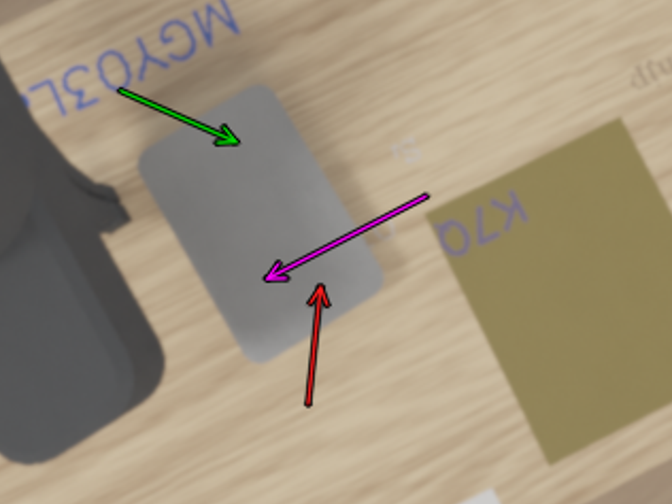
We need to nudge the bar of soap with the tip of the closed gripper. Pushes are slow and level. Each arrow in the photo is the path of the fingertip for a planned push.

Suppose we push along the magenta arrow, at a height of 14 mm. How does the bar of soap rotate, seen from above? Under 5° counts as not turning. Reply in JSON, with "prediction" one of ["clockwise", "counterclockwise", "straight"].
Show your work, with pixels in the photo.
The push goes from (426, 196) to (267, 278).
In the photo, it goes mostly left.
The center of mass is at (263, 222).
The push's line passes below the center of mass.
Pushing left, below the center of mass, turns it clockwise.
Answer: {"prediction": "clockwise"}
